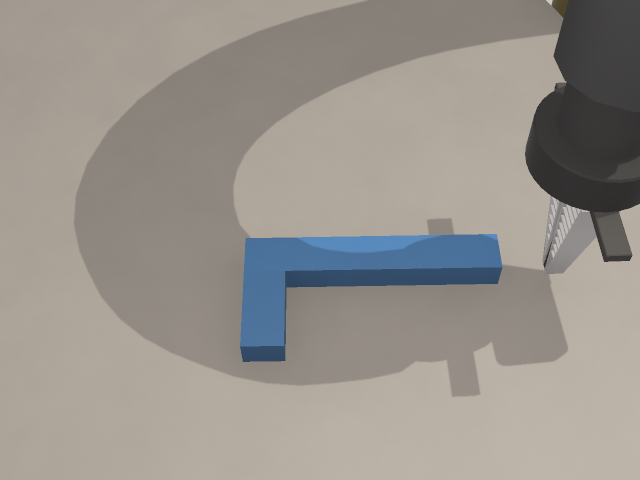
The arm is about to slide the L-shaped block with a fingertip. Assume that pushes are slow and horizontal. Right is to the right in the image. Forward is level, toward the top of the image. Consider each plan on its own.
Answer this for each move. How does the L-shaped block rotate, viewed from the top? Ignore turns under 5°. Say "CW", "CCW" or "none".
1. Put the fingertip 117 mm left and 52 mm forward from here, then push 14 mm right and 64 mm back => CW
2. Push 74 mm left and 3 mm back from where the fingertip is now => none
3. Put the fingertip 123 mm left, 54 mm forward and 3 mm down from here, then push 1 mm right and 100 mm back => CW
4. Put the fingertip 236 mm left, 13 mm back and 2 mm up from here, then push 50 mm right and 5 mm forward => none
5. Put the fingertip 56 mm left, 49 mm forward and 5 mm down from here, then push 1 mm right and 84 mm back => CW
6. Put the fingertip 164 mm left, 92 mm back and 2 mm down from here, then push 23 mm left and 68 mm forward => CW
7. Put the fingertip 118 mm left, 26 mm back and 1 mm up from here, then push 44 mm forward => CCW
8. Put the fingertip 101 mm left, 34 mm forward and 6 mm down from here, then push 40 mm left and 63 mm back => CW
